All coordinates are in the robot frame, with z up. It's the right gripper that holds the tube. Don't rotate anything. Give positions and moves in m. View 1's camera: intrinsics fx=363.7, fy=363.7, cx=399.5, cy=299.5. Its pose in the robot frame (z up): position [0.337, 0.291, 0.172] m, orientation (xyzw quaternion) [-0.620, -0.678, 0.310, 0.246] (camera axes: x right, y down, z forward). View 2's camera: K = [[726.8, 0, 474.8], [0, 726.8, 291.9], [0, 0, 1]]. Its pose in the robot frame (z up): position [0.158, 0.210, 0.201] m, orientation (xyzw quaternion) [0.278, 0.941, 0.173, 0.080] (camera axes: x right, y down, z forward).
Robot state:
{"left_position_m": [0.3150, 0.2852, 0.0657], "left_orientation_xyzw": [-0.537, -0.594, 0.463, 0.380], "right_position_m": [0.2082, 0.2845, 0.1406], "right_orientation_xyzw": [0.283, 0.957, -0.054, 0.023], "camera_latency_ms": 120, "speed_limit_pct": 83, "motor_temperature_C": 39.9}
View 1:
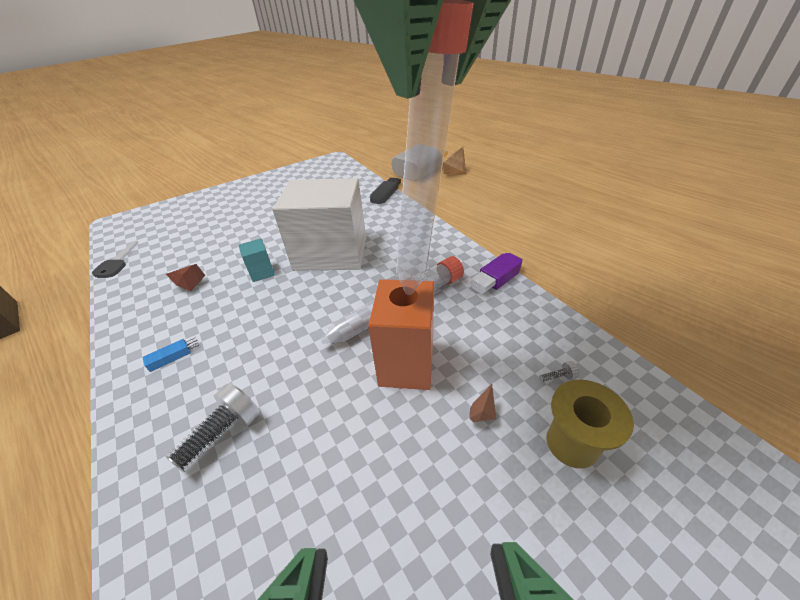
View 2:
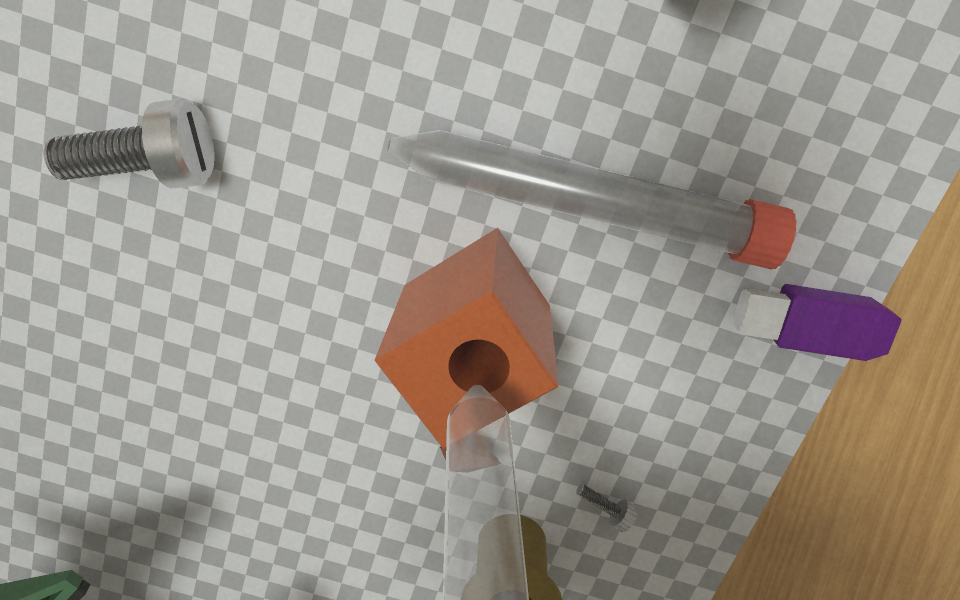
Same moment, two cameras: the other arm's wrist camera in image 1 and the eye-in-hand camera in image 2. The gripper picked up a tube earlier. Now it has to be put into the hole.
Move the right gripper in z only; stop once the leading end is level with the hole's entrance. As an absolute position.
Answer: [0.2082, 0.2845, 0.1360]

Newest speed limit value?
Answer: 83%
